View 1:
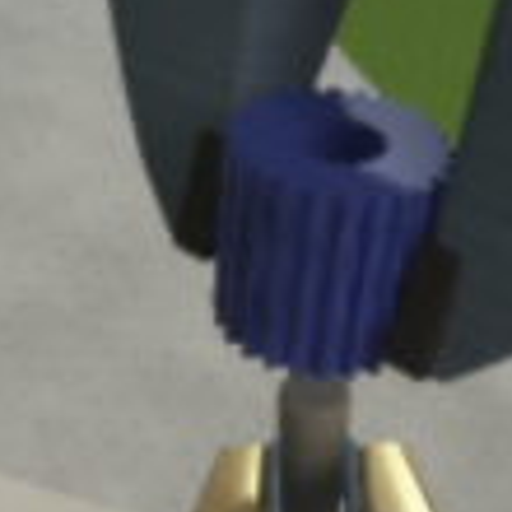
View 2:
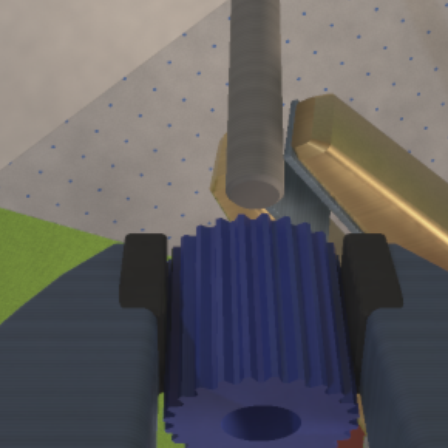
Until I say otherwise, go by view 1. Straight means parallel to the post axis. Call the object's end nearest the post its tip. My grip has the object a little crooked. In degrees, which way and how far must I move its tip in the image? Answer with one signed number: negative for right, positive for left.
-4°
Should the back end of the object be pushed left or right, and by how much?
Left, 4°
